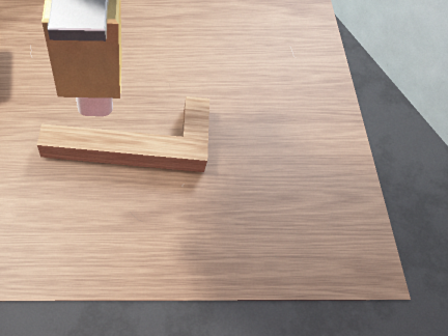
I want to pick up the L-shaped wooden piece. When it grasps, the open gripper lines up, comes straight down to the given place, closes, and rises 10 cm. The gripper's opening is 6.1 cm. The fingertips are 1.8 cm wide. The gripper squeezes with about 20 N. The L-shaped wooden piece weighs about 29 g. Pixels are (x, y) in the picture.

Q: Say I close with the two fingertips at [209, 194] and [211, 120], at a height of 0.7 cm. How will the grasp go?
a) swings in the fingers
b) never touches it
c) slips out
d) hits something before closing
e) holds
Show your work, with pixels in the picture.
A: Way in: a finger hits the L-shaped wooden piece at [209, 103].
Answer: d
